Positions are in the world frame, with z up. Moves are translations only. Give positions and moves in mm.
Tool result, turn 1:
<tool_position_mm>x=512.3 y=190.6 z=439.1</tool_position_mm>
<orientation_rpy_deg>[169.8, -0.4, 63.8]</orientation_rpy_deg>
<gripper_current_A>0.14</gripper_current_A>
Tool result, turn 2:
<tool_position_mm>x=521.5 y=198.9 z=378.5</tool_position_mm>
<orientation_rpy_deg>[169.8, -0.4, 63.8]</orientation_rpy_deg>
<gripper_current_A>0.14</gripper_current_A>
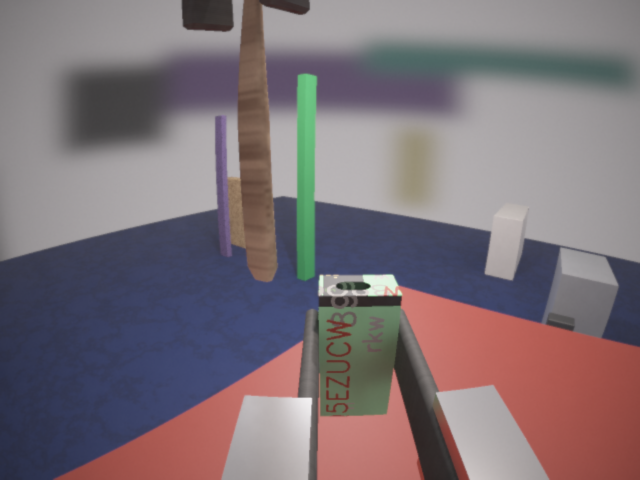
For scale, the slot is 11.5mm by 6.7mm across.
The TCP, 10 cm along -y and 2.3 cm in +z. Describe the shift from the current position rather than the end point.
x=0.0 y=-100.0 z=23.0
